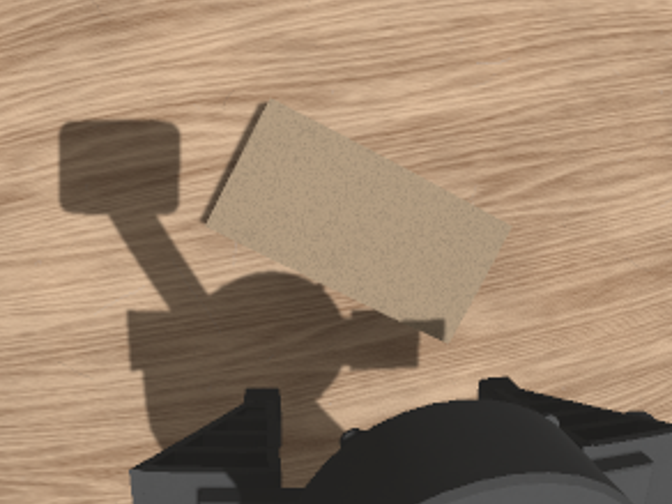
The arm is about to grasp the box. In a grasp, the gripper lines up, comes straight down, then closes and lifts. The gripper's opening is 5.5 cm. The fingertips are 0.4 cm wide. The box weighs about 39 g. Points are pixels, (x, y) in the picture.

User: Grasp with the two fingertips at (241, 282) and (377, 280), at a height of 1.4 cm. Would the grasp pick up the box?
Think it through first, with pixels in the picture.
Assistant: Way in: a finger hits the box at (405, 294).
Answer: No
